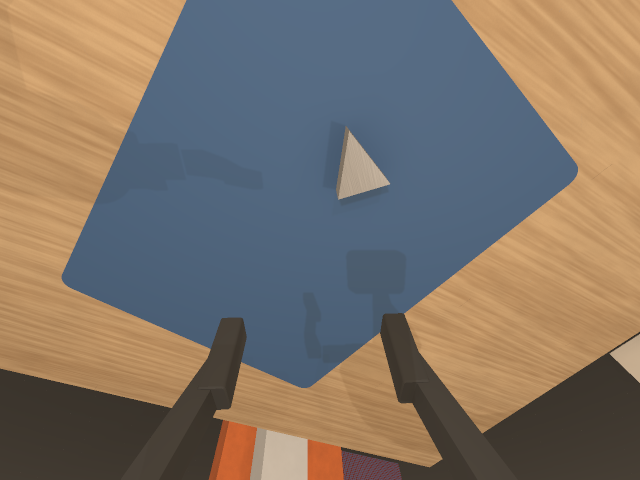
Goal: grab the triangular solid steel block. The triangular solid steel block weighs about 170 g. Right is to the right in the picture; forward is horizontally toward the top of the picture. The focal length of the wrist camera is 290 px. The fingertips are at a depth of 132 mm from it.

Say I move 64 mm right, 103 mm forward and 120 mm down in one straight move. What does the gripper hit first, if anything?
Nothing

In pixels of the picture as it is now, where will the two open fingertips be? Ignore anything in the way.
(361, 63) and (458, 63)

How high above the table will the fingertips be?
22 mm
